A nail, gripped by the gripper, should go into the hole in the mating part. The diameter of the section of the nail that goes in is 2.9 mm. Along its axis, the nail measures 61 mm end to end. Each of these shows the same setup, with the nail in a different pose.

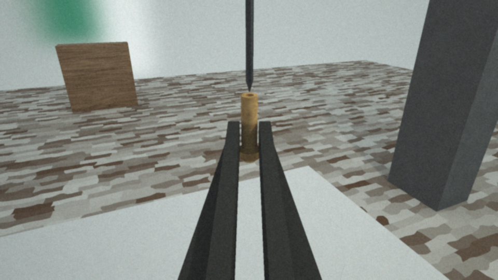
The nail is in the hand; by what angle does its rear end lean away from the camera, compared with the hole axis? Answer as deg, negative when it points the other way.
0

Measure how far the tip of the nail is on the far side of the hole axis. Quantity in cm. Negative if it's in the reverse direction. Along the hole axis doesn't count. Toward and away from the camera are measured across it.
0.0

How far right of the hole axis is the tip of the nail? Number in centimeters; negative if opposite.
0.0
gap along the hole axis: 0.1 cm

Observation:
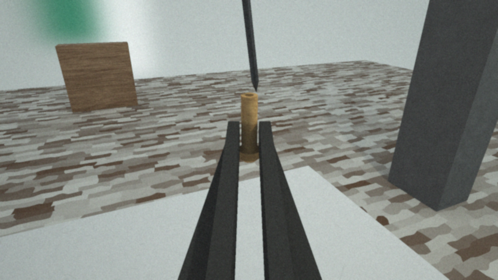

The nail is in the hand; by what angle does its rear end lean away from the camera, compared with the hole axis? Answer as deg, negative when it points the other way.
-4

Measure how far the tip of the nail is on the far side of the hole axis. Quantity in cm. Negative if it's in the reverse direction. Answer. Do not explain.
+0.1

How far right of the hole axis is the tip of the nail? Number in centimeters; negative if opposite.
+0.3
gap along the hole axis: 0.1 cm

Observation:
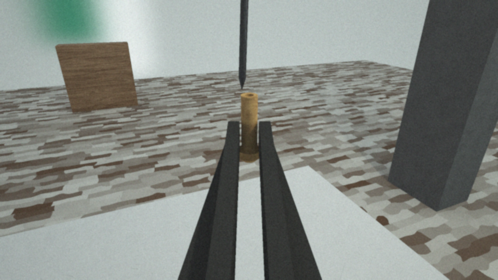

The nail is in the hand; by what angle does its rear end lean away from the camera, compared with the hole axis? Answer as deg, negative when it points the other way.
+4

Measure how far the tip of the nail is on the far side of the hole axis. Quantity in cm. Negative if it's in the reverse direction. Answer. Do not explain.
+0.2

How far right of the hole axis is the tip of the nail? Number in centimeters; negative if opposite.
-0.3
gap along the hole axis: 0.2 cm

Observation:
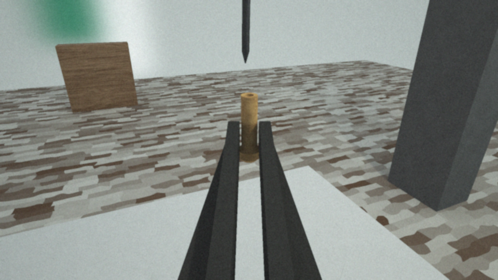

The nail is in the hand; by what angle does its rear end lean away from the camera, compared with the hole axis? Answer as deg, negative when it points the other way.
+2

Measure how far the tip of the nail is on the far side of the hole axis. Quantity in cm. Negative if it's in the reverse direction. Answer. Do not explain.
+0.2

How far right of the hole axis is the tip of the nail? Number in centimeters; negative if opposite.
-0.2
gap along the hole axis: 1.2 cm

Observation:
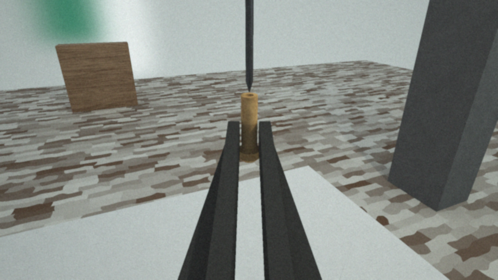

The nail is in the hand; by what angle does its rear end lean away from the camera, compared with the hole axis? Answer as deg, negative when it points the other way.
0

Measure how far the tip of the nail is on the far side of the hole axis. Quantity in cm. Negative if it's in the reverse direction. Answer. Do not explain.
0.0

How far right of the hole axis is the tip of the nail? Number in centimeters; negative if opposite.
0.0
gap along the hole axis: 0.1 cm

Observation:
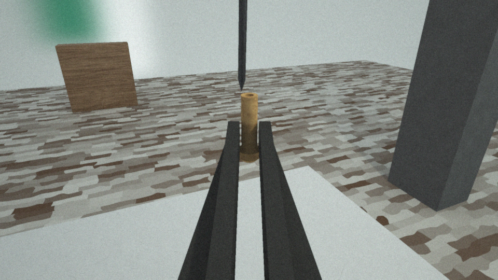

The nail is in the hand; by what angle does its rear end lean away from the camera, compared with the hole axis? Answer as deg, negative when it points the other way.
-3

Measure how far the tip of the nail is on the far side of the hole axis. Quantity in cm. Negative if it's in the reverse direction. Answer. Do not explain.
-0.1

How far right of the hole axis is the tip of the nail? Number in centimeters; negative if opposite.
-0.3
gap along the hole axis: 0.2 cm

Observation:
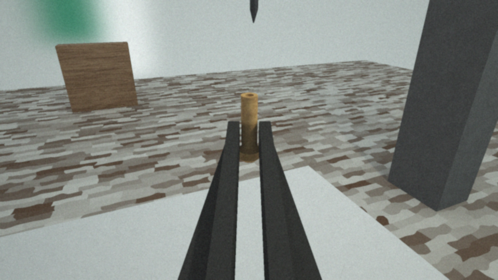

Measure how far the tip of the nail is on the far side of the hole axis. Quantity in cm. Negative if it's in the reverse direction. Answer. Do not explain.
-0.1

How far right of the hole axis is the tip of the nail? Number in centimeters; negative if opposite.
+0.1
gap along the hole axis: 2.6 cm

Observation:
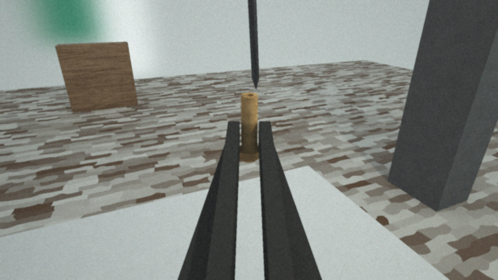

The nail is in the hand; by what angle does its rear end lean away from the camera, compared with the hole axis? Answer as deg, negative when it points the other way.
-6

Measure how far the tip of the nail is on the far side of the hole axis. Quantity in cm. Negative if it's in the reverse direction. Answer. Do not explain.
0.0

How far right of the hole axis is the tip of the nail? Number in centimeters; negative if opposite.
+0.3
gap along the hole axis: 0.3 cm
